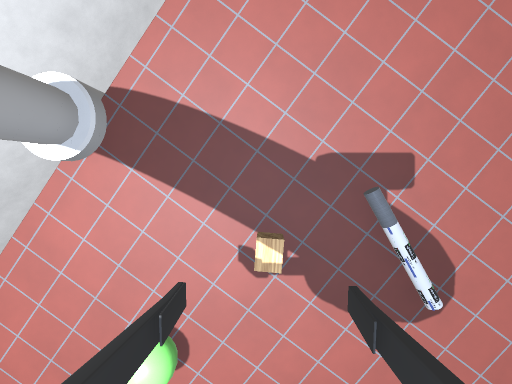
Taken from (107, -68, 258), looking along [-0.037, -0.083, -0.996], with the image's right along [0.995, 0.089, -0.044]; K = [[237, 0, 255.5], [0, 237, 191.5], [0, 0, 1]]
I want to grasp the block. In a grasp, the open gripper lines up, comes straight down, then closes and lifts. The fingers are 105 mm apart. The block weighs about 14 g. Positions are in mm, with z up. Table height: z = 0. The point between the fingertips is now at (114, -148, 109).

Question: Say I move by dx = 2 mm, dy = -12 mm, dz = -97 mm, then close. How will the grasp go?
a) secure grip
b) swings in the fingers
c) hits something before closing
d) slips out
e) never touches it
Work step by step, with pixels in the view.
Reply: Open fingertips: (217, 259) and (317, 261)
Their height above the table: 13 mm
Way in: clear.
The fingers overlap it by 11 mm from their tips.
Width at the pads: 28 mm
Once gripped, the pads press on it head-on.
Weight: about 14 g
Center of mass: (268, 251), 10 mm horizontally from the middle of where it's gripped
The pads can hold that.
Answer: a
